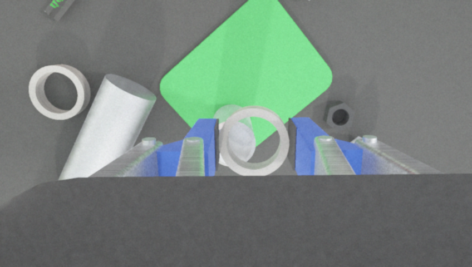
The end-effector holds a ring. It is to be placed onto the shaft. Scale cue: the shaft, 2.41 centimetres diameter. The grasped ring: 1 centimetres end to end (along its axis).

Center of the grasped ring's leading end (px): x=254, y=138
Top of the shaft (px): x=231, y=145
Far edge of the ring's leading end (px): x=257, y=170
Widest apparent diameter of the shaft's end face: 40 px
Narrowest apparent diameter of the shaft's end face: 38 px
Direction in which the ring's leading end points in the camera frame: [0.08, -0.21, 0.97]
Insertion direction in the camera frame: [-0.02, -0.26, 0.96]
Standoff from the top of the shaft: 4.5 mm
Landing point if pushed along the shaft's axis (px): x=253, y=136
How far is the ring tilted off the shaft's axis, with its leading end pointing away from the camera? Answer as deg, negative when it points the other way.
4
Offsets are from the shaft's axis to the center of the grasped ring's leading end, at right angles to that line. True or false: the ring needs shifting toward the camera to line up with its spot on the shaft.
False
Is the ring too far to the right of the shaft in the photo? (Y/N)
Y
